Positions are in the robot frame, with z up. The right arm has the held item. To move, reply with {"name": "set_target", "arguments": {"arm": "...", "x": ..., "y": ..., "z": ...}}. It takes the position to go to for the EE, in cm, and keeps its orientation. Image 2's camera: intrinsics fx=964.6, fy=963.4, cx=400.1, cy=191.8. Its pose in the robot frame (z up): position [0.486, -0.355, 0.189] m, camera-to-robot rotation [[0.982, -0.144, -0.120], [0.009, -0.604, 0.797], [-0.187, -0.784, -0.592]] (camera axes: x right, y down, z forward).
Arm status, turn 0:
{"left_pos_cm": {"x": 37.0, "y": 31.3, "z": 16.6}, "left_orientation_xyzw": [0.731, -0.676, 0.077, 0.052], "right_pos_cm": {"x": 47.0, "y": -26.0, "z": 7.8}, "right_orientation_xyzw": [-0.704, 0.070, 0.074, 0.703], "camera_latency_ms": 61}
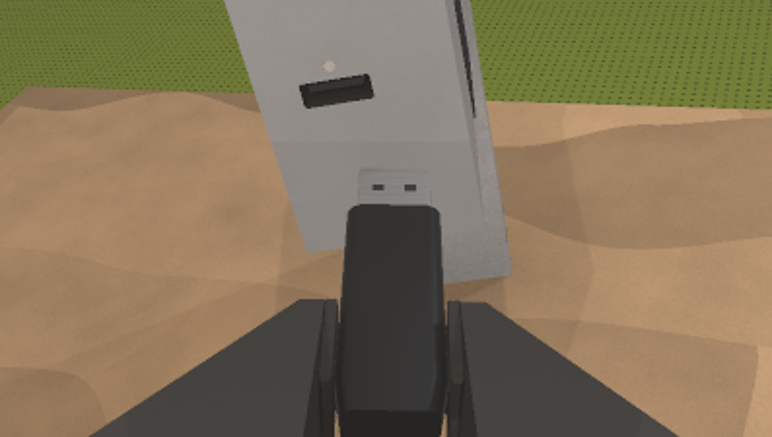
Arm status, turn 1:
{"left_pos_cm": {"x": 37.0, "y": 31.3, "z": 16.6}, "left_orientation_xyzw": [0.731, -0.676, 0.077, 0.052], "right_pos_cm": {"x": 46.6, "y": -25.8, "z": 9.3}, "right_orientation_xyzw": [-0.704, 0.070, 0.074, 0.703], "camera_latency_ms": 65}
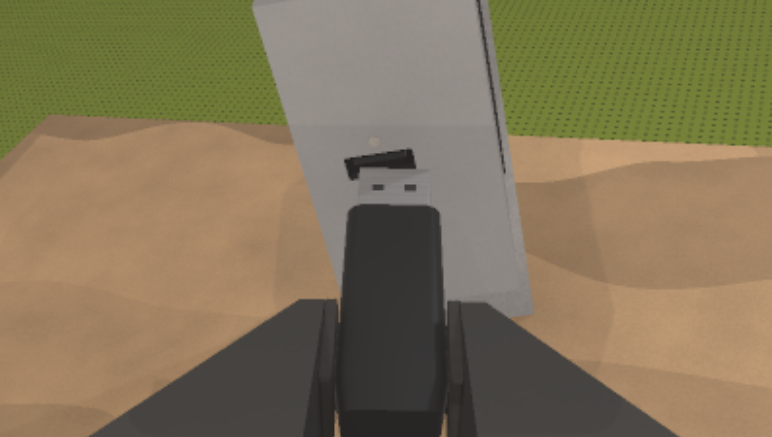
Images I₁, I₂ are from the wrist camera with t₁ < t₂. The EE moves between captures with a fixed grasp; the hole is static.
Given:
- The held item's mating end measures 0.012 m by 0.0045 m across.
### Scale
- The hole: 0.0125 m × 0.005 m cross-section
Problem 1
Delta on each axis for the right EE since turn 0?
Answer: {"x": -0.4, "y": 0.2, "z": 1.5}
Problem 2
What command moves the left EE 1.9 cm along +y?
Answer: {"name": "set_target", "arguments": {"arm": "left", "x": 37.0, "y": 33.2, "z": 16.6}}
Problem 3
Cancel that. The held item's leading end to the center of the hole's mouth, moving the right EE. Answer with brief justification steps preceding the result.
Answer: Now at {"x": 46.6, "y": -25.8, "z": 9.3}
Move by {"x": -0.3, "y": 0.7, "z": -0.2}
x: 46.6 - 0.3 = 46.3
y: -25.8 + 0.7 = -25.1
z: 9.3 - 0.2 = 9.1
So: {"name": "set_target", "arguments": {"arm": "right", "x": 46.3, "y": -25.1, "z": 9.1}}
